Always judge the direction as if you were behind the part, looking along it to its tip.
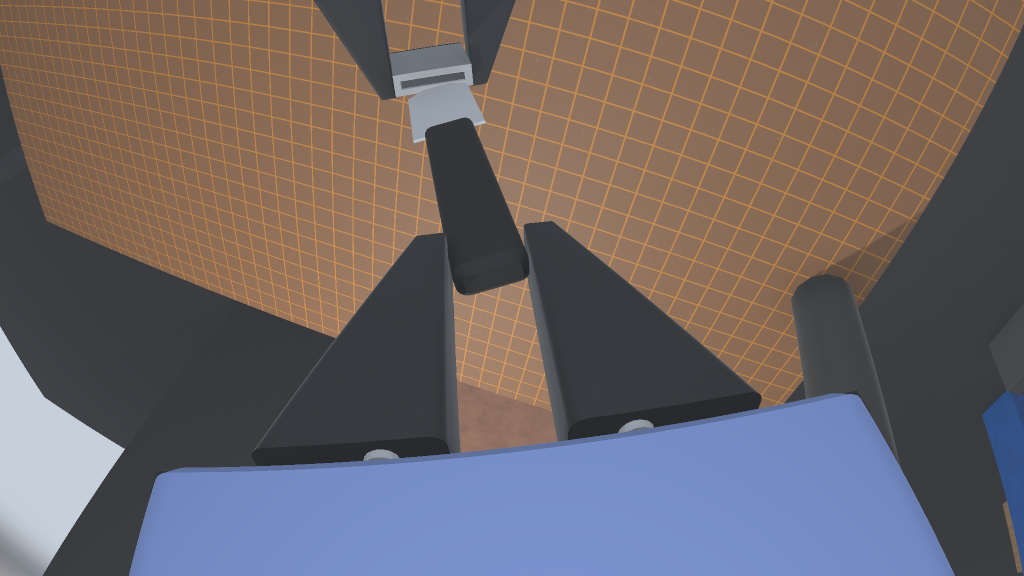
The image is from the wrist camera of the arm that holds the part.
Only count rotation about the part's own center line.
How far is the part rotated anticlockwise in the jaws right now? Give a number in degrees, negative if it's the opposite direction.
8

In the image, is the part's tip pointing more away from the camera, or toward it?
Away
